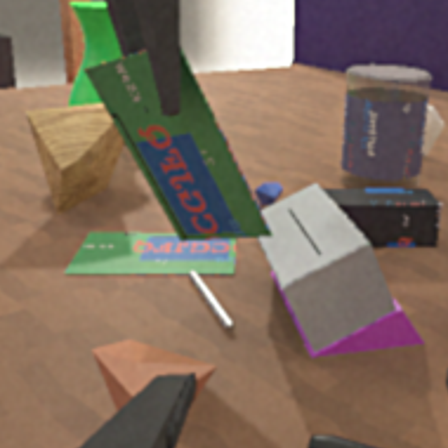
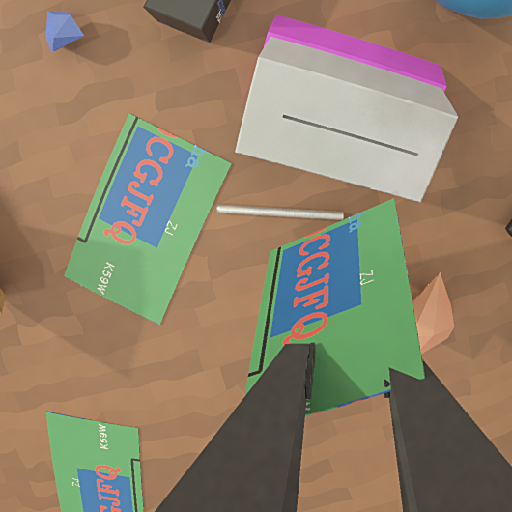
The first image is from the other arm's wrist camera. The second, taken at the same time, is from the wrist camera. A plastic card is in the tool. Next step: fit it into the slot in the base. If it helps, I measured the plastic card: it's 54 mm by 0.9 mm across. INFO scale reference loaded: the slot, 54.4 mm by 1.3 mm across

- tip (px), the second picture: [330, 226]
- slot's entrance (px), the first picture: [303, 229]
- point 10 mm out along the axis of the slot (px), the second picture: [352, 146]
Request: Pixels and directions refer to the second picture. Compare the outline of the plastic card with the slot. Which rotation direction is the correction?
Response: Clockwise
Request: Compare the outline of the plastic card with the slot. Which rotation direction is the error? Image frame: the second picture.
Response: Counterclockwise
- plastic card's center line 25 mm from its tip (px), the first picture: [199, 190]
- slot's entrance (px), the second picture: [352, 135]
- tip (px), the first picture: [224, 238]
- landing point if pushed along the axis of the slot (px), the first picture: [238, 264]
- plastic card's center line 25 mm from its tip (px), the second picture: [329, 266]
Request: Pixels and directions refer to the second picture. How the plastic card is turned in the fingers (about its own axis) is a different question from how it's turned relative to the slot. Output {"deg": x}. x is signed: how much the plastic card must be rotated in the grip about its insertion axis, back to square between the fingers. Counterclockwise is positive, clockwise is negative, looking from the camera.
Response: {"deg": -26}
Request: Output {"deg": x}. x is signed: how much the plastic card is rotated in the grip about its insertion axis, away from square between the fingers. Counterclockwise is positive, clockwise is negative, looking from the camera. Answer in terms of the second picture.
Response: {"deg": 26}
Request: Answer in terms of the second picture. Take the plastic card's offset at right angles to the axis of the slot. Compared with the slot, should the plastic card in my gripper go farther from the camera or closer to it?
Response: It should go closer to the camera.
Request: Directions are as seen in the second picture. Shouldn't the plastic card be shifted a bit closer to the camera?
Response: Yes
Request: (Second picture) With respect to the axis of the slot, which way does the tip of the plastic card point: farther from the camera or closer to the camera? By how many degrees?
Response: 0 deg
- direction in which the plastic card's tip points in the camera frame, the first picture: [0.36, 0.83, 0.43]
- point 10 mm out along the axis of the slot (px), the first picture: [294, 211]
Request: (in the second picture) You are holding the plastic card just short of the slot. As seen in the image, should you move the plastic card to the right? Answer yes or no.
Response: Yes
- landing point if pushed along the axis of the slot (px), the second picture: [330, 207]
